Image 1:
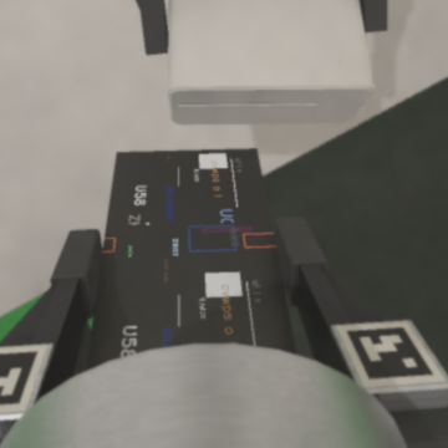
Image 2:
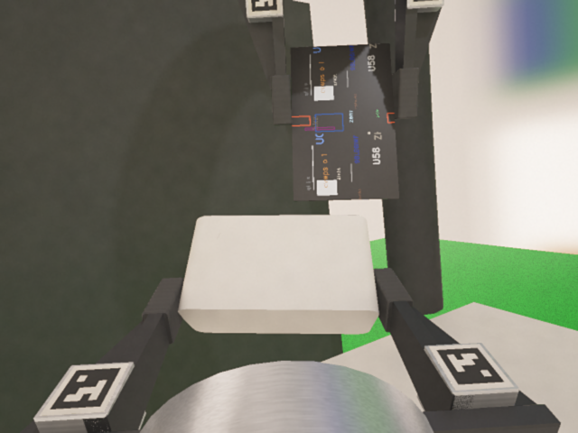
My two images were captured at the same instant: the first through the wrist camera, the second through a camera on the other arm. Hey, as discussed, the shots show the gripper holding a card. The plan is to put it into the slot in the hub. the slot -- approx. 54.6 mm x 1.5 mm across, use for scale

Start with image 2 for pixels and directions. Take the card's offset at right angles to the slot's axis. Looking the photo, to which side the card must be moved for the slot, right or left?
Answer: Left
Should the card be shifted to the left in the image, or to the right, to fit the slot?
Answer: It should be shifted to the left.
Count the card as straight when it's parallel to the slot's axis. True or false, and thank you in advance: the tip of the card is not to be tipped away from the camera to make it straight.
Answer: True
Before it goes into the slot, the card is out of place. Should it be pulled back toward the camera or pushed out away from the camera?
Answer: Pulled back
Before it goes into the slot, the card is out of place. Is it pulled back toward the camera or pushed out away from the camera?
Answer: Pushed out
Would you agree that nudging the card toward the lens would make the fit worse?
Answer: No
